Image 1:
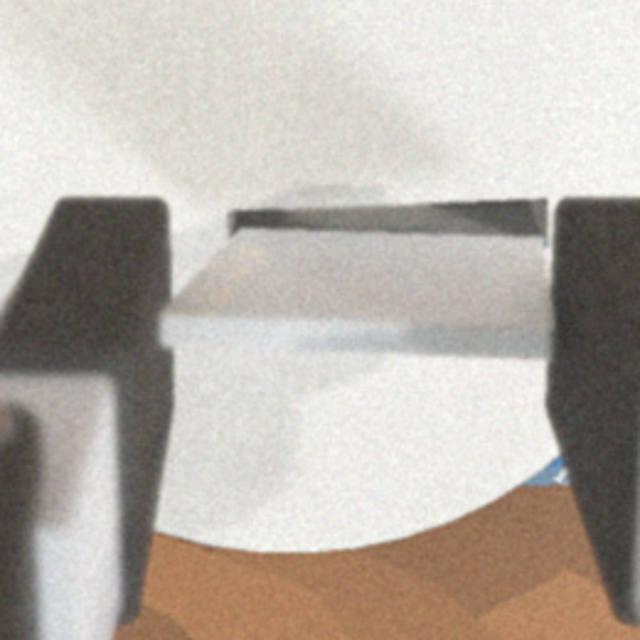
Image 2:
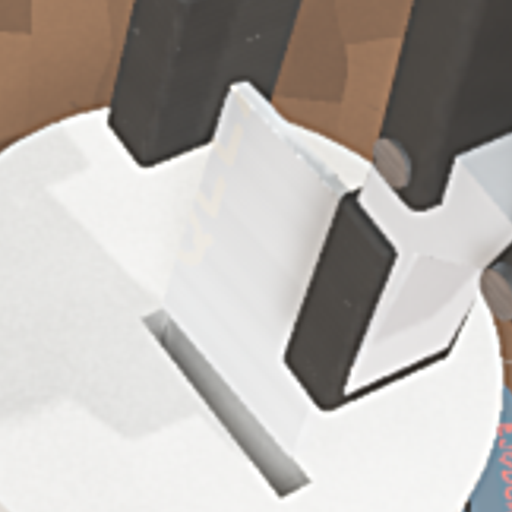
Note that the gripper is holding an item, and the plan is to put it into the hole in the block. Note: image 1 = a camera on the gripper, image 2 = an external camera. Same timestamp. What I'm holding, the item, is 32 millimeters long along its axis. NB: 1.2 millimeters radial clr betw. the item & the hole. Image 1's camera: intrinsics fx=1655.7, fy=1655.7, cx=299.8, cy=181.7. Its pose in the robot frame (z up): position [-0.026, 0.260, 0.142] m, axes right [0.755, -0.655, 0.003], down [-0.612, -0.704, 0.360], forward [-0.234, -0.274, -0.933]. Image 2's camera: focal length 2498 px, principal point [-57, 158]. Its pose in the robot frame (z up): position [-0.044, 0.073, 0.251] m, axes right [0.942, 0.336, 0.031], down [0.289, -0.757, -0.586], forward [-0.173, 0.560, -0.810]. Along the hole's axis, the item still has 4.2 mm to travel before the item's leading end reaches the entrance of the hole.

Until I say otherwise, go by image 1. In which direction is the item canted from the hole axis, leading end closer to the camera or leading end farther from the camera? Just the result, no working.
Farther
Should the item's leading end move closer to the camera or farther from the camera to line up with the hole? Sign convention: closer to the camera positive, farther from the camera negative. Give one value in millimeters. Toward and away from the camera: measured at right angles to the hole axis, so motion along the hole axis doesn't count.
0.0
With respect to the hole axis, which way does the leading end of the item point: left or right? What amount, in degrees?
6° right
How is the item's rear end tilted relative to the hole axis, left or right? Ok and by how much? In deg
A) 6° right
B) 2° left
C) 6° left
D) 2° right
C
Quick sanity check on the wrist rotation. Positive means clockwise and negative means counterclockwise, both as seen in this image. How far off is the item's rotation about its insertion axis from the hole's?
2°
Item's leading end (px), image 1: [390, 245]
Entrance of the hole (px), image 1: [387, 229]
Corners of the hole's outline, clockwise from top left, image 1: [226, 210], [548, 197], [548, 248], [228, 260]
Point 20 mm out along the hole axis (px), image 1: [402, 319]
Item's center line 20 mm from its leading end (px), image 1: [369, 297]
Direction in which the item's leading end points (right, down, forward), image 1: [0.13, -0.13, 0.98]
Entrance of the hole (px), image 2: [224, 398]
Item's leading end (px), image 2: [231, 378]
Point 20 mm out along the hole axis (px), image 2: [260, 293]
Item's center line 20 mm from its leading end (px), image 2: [278, 243]
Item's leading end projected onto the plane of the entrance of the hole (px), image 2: [224, 398]
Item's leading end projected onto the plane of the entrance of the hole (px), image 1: [387, 229]
